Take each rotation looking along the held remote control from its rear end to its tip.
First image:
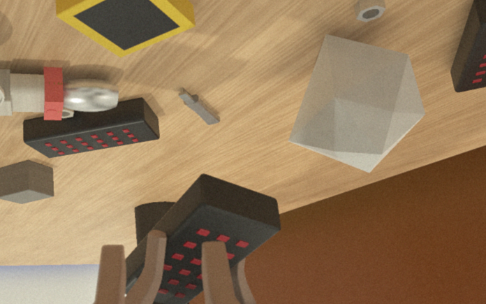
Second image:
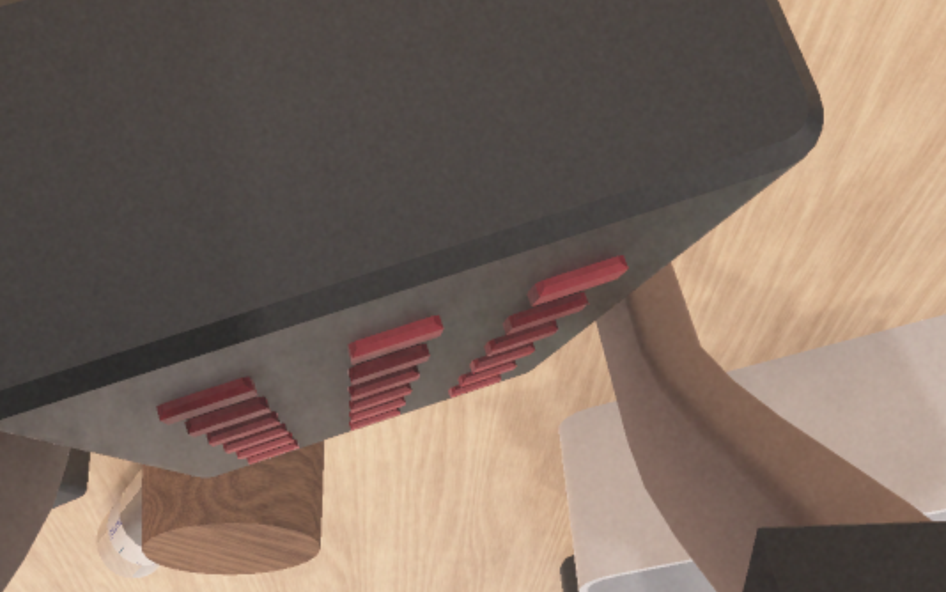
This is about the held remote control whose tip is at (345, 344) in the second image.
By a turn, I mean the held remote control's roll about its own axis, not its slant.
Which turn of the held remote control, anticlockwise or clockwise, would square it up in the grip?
clockwise
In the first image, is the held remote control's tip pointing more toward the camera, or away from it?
toward
